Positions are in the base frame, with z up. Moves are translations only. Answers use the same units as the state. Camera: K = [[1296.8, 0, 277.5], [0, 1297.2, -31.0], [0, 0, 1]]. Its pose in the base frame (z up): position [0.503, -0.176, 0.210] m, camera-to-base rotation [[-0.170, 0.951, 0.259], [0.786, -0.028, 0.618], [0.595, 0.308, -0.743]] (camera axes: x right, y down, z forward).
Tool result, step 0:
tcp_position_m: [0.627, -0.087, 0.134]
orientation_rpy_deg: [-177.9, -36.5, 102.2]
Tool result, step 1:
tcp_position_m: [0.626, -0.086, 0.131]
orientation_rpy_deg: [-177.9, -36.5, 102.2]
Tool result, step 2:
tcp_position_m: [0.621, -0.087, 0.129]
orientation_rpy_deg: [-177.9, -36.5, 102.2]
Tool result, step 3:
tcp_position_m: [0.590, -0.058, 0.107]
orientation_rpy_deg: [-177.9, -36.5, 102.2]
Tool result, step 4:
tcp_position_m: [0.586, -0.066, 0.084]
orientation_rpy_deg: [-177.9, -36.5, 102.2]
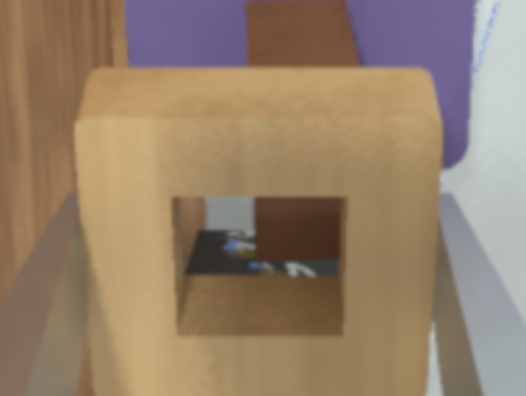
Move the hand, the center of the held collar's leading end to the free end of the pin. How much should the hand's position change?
[-0.001, 0.008, 0.003]

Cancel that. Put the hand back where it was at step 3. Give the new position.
[0.590, -0.058, 0.107]

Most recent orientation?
[-177.9, -36.5, 102.2]
